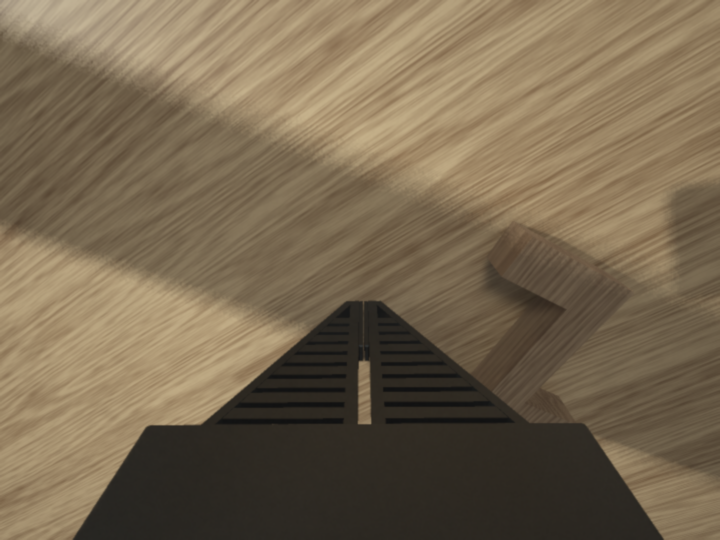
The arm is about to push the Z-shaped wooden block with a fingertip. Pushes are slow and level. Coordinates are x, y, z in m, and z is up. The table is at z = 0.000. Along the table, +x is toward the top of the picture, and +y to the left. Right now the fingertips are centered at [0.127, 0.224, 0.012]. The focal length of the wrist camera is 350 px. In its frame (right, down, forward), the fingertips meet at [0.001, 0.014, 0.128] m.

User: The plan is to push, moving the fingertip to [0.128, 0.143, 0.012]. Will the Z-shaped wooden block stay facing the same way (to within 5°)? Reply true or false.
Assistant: false
